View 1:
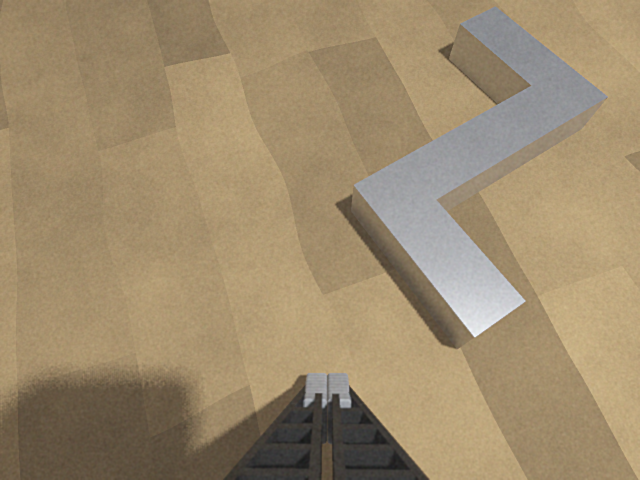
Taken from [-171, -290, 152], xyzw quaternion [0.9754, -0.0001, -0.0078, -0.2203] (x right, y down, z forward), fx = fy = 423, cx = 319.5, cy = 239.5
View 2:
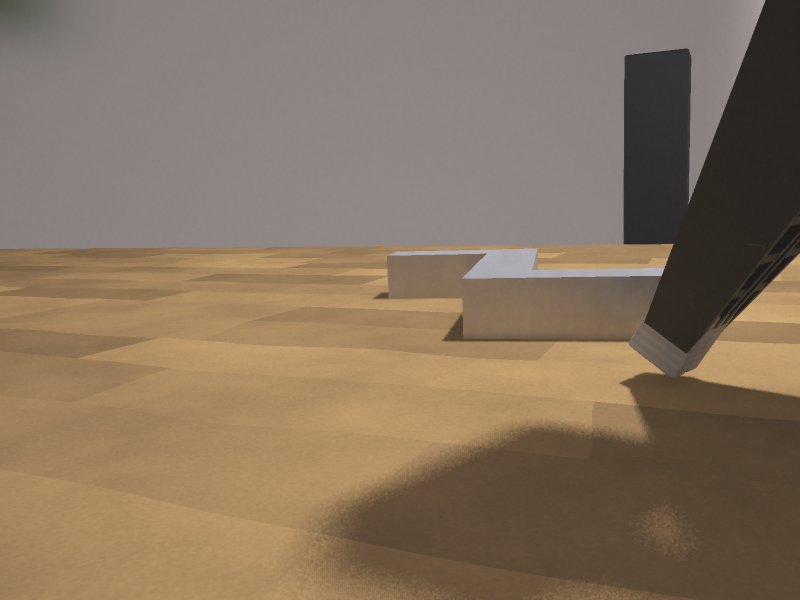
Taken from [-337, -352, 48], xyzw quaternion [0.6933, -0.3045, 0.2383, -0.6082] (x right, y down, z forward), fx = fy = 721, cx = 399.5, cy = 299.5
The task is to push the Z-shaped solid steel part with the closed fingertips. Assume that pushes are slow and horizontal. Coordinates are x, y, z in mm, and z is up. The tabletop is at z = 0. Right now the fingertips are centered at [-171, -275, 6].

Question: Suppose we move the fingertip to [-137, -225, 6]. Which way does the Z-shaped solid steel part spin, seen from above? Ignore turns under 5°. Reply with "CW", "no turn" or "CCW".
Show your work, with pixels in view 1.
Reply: The push goes from [327, 392] to [417, 252].
In view 1, it goes mostly up.
The center of mass is at [478, 154]. Projected to the push's height, it's at [475, 160].
The push's line passes through the center of mass.
Pushing up, through the center of mass, slides it with almost no turn.
Answer: no turn

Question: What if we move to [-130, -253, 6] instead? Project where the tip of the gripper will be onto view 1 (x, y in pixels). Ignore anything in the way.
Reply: [441, 323]

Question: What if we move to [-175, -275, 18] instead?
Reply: [312, 388]

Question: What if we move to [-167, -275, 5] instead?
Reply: [338, 392]
